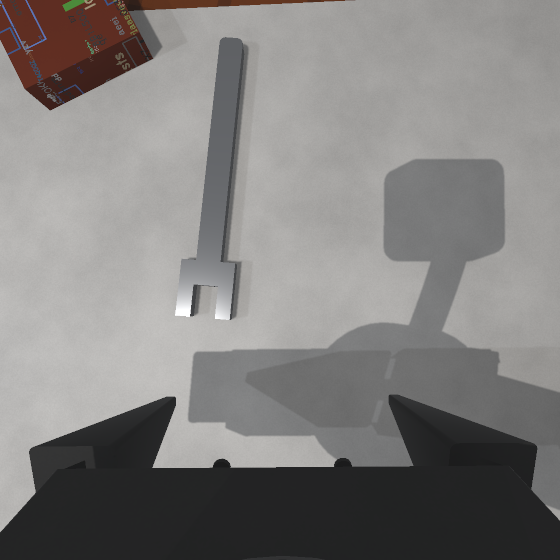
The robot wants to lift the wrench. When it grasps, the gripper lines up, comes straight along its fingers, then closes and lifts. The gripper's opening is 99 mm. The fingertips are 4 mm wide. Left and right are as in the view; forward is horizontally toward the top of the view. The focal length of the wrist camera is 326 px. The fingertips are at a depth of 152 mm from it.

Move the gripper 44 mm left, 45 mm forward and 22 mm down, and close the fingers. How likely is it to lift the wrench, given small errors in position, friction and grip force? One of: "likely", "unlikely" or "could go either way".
could go either way
